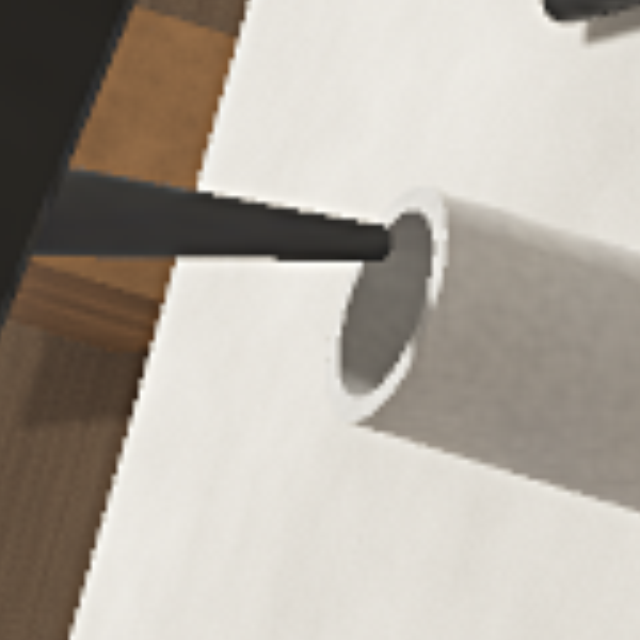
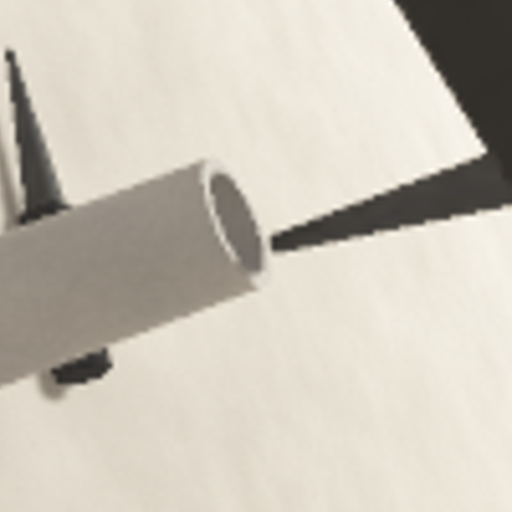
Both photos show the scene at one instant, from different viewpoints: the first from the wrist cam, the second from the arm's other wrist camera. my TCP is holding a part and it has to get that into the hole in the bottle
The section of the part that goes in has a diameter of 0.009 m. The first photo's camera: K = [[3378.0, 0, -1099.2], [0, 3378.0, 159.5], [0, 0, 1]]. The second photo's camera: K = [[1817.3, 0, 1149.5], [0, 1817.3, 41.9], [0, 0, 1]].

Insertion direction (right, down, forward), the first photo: [0.95, 0.30, -0.06]
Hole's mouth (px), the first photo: [384, 303]
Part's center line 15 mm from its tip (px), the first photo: [94, 214]
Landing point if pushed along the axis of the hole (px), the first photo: [415, 253]
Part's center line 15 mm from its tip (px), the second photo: [431, 198]
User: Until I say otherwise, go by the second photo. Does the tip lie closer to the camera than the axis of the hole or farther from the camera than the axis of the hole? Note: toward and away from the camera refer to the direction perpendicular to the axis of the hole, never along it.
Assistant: Farther
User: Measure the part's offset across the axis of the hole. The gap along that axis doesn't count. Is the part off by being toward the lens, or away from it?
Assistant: Away from the lens, 1.3 mm.
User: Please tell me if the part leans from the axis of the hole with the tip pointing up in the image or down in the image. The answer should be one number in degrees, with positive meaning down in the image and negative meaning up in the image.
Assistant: -4.2
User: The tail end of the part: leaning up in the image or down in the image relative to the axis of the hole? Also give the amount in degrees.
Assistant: Down, 4.2 degrees
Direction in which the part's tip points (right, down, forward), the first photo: [0.98, 0.10, 0.15]
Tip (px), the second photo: [274, 244]
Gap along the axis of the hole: 1.7 mm
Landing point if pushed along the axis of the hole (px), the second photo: [255, 251]
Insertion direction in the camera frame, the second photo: [-0.91, 0.36, -0.18]
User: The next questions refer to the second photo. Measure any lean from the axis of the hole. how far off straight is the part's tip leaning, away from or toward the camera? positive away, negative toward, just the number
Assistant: +16.2°
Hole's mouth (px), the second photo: [237, 222]
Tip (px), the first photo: [381, 243]
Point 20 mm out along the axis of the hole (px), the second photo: [464, 137]
